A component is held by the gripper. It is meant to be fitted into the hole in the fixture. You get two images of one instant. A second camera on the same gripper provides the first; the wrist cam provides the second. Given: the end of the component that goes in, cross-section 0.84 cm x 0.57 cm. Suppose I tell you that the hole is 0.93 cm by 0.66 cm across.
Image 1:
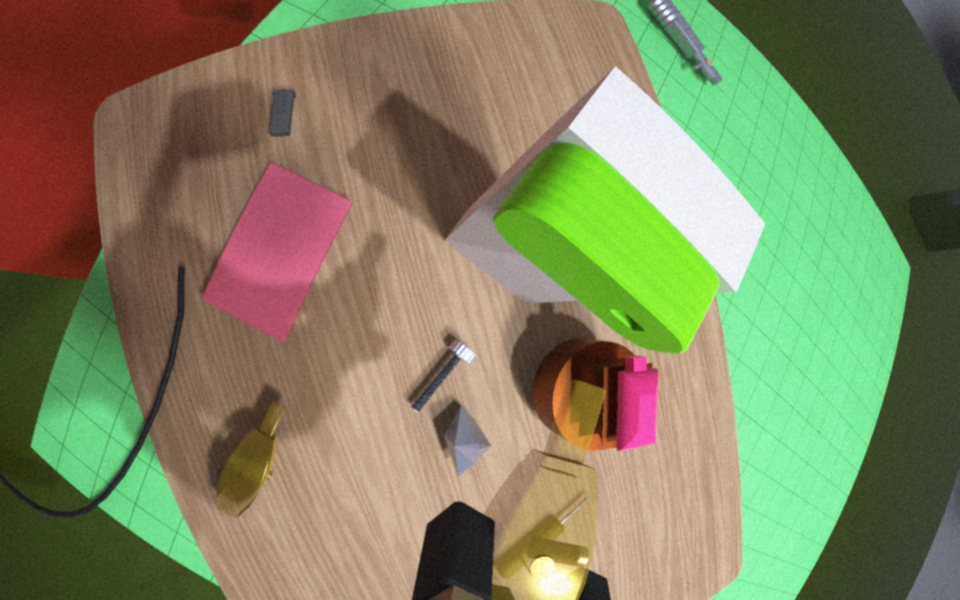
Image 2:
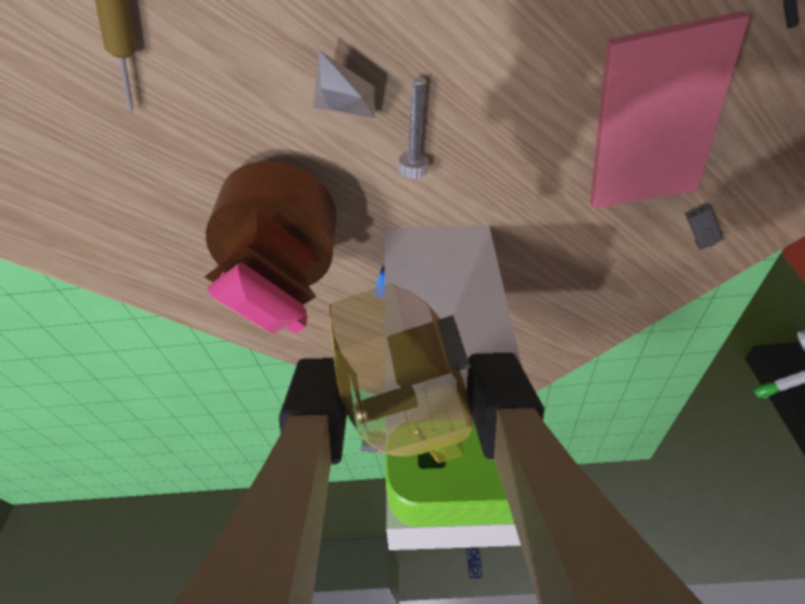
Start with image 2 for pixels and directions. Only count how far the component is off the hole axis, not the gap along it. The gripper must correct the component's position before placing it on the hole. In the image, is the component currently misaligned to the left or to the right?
To the right
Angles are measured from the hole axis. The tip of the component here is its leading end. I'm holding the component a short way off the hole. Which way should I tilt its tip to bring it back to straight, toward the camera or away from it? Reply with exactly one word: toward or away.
toward
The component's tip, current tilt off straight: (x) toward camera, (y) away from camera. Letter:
y
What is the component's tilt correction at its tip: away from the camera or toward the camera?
The tip needs 9° toward the camera.
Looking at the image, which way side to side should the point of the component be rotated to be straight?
Left
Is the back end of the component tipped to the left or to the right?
left
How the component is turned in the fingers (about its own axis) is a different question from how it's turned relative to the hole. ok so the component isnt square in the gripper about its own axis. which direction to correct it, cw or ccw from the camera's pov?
cw
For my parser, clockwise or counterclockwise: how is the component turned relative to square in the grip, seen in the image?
counterclockwise
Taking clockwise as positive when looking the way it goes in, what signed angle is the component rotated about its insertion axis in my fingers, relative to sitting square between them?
-9°
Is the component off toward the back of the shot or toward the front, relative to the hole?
Toward the front
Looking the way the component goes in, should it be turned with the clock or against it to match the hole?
With it
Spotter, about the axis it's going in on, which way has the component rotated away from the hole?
Counterclockwise
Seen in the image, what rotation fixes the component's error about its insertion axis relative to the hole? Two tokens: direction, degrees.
clockwise 9
